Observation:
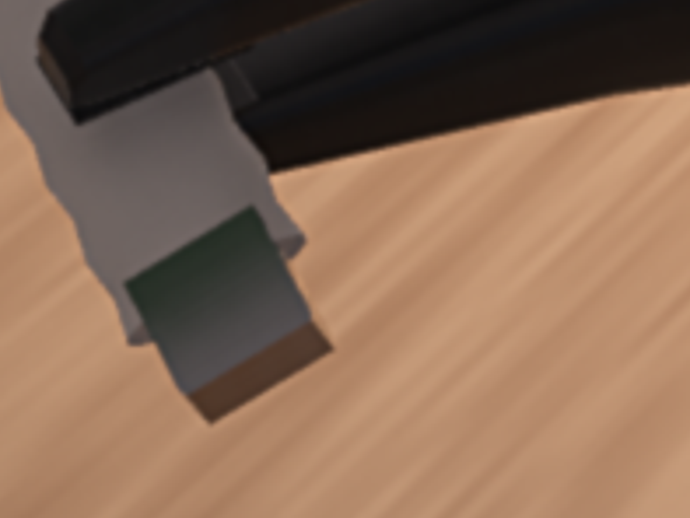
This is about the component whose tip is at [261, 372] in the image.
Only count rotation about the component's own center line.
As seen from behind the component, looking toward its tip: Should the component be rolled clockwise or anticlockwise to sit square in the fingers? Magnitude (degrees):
19° anticlockwise
